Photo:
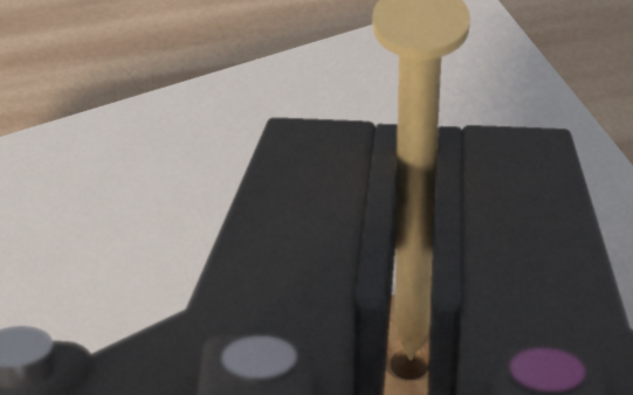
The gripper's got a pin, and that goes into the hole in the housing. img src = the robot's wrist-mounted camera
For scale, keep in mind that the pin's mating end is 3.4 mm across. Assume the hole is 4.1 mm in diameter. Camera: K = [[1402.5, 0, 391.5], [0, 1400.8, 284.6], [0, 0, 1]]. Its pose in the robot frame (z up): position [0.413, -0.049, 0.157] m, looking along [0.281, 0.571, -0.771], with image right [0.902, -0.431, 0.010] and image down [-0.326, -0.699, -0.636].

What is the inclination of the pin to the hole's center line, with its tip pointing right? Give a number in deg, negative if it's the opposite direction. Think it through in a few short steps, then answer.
Tip at [410, 357]
30 mm back along its center line: [417, 154]
If it were straight, that would be at [418, 148]
The difference has a component of 0.7 px left
At about 11.75 px/mm, that's 0.7 / 11.75 = 0.1 mm
Its top leans asin(0.1 / 30) = 0° that way
Answer: 0
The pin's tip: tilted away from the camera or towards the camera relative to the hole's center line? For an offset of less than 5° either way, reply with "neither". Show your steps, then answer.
Tip at [410, 357]
30 mm back along its center line: [417, 154]
If it were straight, that would be at [418, 148]
The difference has a component of 6.5 px towards the camera
At about 8.34 px/mm, that's 6.5 / 8.34 = 0.8 mm
Its top leans asin(0.8 / 30) = 2° that way, so its tip points away from the camera
Answer: neither
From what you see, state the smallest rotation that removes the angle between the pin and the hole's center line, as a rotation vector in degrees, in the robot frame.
[-1, 1, 0]
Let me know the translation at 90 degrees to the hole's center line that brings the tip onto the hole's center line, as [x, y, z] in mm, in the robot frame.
[-0.1, -0.1, 0.0]
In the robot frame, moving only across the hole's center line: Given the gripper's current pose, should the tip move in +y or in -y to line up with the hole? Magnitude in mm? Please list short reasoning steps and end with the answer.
Move right ≈ -0.1 mm, along [0.89, -0.46, 0.00]
Move away from the camera ≈ -0.1 mm, along [0.46, 0.89, 0.00]
y: -0.1 × -0.46 + -0.1 × 0.89 = 0.0 mm
Answer: 0.0 mm
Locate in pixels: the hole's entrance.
[409, 359]
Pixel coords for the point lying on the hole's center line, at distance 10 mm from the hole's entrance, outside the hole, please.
[412, 297]
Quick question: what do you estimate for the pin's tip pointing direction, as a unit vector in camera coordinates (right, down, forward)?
[-0.01, 0.62, 0.79]
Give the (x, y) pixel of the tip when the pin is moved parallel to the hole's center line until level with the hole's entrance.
[410, 358]
